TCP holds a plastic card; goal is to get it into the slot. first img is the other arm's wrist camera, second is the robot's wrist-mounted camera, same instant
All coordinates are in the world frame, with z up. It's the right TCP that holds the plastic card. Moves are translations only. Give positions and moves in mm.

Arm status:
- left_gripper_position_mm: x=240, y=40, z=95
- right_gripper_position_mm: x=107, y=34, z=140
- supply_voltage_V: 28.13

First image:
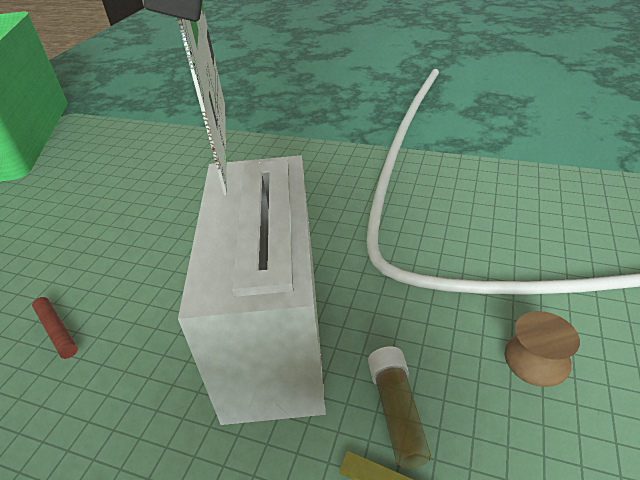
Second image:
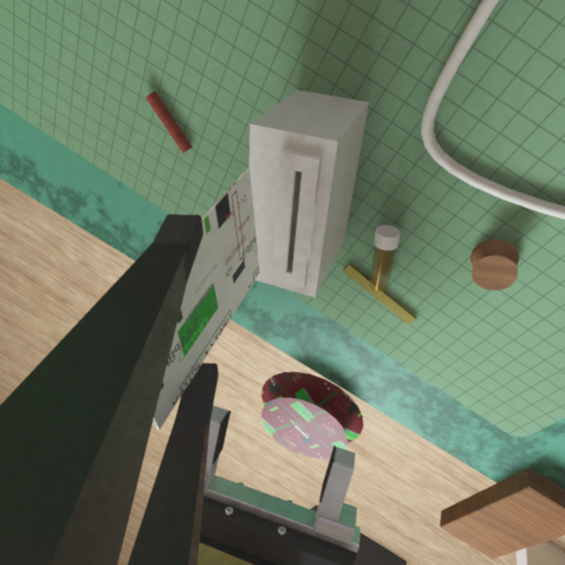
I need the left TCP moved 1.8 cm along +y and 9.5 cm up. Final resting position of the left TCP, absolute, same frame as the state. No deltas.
x=240, y=58, z=190
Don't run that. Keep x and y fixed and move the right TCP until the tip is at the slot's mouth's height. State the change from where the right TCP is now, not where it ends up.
x=0, y=0, z=-23
